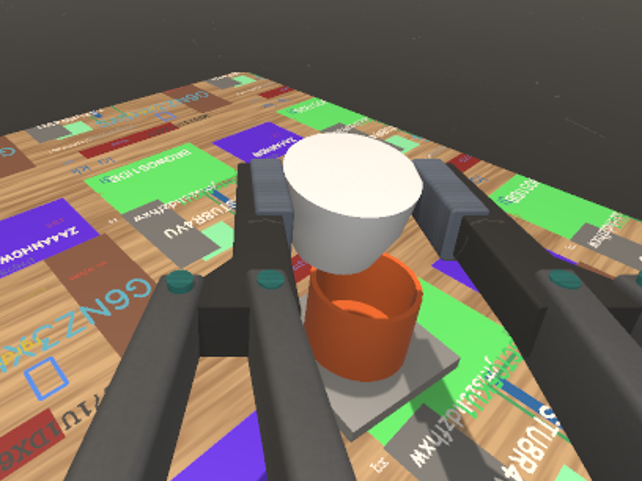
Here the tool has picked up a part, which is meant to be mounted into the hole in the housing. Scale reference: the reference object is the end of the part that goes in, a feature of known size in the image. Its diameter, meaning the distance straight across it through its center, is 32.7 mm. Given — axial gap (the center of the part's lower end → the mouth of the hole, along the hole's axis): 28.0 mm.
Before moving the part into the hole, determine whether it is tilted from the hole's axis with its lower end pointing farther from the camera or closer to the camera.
farther

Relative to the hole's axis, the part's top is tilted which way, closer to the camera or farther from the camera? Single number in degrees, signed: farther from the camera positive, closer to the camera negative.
-7

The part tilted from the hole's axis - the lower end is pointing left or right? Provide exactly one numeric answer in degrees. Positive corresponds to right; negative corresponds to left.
-4

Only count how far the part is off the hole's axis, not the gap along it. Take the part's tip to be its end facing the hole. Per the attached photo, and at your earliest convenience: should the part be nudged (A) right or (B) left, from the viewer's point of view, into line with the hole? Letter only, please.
A

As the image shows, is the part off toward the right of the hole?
No

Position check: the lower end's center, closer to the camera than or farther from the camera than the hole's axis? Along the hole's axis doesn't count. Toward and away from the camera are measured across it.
closer

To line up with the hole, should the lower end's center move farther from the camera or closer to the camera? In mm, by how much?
farther, 19 mm

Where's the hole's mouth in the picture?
(365, 281)

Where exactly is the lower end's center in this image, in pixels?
(334, 240)

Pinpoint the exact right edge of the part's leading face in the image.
(378, 252)

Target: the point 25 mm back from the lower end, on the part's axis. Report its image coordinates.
(351, 172)

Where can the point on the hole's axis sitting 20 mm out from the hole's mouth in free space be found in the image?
(375, 233)

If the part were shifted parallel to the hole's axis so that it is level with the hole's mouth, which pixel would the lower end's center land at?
(323, 311)

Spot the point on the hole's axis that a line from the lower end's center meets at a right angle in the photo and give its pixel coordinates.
(379, 213)
